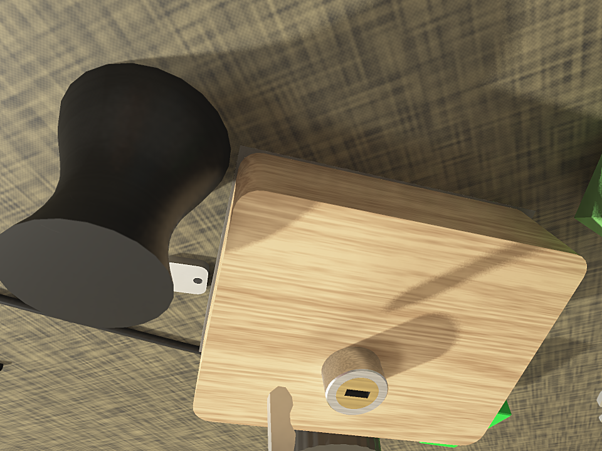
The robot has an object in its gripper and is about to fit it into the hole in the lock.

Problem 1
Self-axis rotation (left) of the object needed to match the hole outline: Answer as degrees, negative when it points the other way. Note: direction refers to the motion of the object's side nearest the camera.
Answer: 5
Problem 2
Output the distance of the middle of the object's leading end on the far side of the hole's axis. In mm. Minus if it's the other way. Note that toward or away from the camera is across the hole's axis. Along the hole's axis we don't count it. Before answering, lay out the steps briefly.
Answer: Tip at (280, 389), hole at (357, 393)
Gap along the axis ≈ 3.9 mm
Pushed straight in, it lands at (279, 379)
Its miss has a component of 27.0 px towards the camera
Scale that way ≈ 2.35 px/mm
Offset = 27.0 / 2.35 = 11.5 mm
So: -11.5
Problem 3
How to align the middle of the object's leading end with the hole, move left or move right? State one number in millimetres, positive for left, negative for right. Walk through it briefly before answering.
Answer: Tip at (280, 389), hole at (357, 393)
Gap along the axis ≈ 3.9 mm
Pushed straight in, it lands at (279, 379)
Its miss has a component of 74.0 px left
Scale that way ≈ 3.28 px/mm
Offset = 74.0 / 3.28 = 22.6 mm
So: -22.6
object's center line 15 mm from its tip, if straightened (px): (283, 435)
